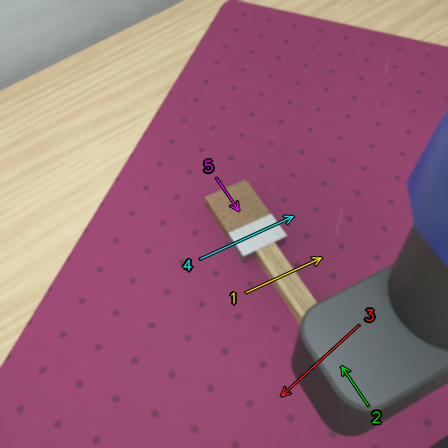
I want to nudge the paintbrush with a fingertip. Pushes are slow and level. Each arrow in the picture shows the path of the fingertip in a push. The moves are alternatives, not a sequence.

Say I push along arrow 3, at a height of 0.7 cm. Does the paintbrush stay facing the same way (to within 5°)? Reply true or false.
false

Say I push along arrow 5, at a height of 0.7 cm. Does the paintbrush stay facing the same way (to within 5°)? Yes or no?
Yes

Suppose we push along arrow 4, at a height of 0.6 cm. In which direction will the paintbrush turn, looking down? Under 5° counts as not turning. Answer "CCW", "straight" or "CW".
CW

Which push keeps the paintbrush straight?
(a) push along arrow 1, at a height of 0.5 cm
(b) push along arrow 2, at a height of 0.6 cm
(b)
